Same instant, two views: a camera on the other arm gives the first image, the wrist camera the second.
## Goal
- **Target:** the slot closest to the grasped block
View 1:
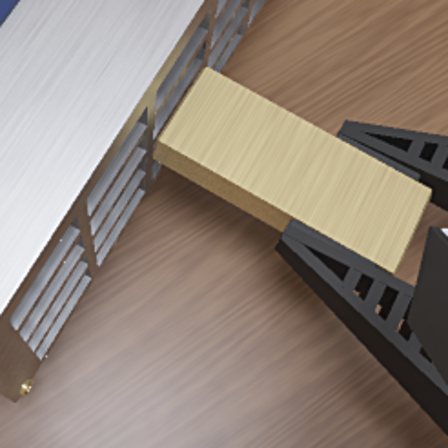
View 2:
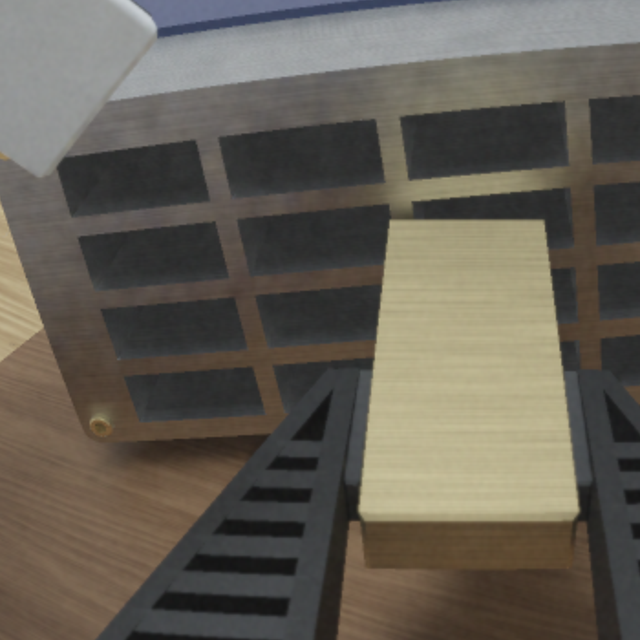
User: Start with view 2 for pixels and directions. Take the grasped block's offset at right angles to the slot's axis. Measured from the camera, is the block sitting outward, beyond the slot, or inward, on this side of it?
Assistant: Outward
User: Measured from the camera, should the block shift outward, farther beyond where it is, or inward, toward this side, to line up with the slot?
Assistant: Inward
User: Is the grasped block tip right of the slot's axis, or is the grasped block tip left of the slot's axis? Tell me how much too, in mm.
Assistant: left, 5.1 mm
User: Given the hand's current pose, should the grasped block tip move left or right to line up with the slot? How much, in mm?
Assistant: right, 5.1 mm
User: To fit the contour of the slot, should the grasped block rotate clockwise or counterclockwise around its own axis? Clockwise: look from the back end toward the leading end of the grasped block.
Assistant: counterclockwise
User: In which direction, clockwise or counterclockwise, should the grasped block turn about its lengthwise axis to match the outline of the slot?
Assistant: counterclockwise
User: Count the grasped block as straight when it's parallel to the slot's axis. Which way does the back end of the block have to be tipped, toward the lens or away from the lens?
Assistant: Toward the lens
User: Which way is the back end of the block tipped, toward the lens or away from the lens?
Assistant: Away from the lens
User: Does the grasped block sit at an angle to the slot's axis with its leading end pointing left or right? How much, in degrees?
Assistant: 0°
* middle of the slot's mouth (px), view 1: (180, 89)
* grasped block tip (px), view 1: (177, 111)
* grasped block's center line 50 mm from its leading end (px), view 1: (333, 198)
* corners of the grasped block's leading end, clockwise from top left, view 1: (202, 68), (195, 86), (152, 153), (157, 138)
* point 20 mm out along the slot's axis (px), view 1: (242, 121)
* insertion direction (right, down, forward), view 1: [-0.86, -0.47, 0.20]
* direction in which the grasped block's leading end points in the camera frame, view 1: [-0.86, -0.50, 0.12]
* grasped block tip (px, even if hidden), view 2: (466, 244)
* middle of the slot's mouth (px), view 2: (494, 224)
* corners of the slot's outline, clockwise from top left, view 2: (411, 201), (570, 187), (574, 247), (420, 261)
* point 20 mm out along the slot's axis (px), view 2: (496, 279)
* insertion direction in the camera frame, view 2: [-0.01, -0.52, 0.85]
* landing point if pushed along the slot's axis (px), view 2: (466, 238)
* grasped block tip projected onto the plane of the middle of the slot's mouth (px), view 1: (170, 107)
